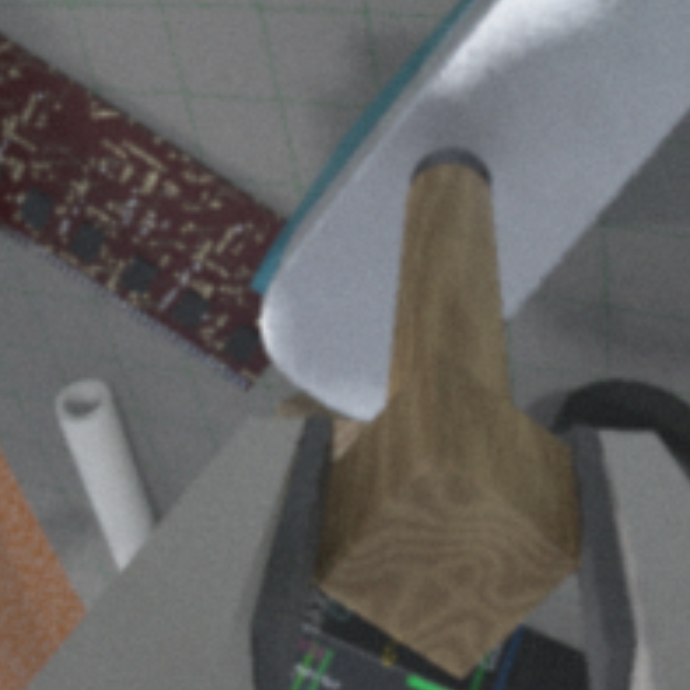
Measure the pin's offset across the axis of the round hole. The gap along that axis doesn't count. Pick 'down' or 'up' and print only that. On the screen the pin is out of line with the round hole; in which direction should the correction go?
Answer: down
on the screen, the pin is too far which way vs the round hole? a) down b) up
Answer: b
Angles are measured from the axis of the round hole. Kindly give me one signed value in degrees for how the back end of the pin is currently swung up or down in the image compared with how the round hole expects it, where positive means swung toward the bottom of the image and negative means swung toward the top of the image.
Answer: +3°
